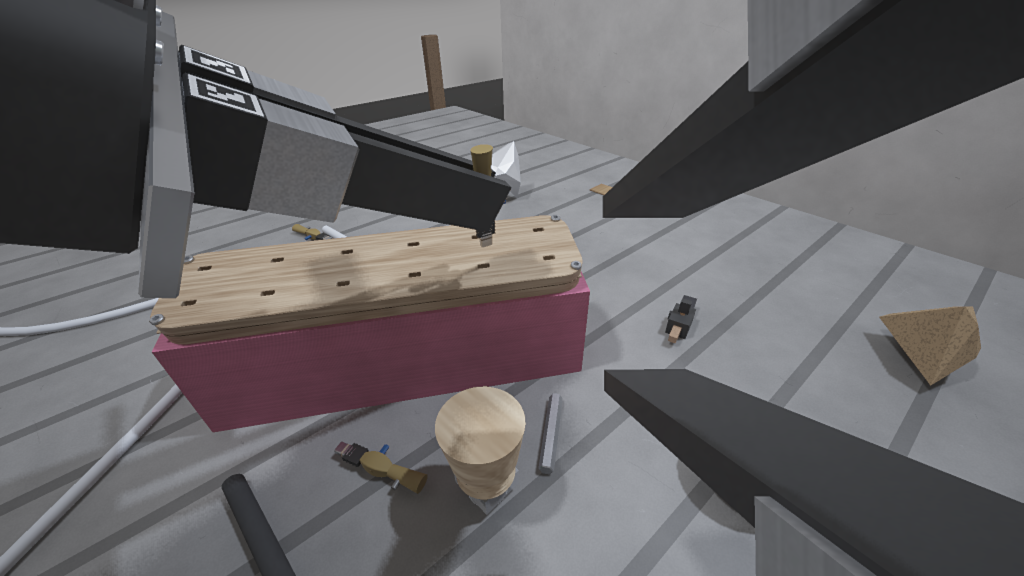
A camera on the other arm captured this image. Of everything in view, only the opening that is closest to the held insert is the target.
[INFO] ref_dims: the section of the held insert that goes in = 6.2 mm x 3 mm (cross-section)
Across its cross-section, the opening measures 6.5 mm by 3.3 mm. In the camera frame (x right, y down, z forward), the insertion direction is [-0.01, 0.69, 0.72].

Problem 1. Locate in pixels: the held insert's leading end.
x=486, y=244

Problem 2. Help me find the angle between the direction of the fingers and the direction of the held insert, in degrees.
58°

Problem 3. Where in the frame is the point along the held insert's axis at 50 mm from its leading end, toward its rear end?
x=481, y=153

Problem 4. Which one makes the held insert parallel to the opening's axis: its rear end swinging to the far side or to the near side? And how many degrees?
0°

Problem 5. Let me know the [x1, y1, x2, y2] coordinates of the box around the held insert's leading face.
[479, 241, 493, 248]

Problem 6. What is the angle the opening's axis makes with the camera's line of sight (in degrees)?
47°

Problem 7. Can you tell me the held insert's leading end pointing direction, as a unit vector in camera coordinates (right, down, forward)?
[-0.01, 0.69, 0.72]

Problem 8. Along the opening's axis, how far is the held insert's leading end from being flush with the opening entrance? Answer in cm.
1.4 cm

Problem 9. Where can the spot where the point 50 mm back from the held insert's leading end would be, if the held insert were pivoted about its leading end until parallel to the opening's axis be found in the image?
x=481, y=153

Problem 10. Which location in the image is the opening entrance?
x=483, y=265

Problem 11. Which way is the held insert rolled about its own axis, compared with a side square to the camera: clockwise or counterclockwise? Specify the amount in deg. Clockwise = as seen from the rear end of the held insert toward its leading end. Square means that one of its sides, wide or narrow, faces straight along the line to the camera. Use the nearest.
Unclear from this view: somewhere between 14° counterclockwise and 43° counterclockwise. A closer look or another angle would help.

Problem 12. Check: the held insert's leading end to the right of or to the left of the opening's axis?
Right

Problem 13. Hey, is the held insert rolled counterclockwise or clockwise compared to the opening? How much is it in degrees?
Unclear from this view: probably between 7° counterclockwise and 37° counterclockwise. I'd look again from closer, or from another side.

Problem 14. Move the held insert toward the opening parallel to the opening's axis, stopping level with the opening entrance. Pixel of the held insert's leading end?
x=487, y=264

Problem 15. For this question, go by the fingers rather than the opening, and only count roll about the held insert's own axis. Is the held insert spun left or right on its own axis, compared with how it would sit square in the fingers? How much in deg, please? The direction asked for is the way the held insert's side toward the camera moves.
Hard to tell from this view: probably between 15° left and 14° right. I'd look again from closer, or from another side.

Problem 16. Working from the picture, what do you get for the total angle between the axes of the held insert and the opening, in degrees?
0°
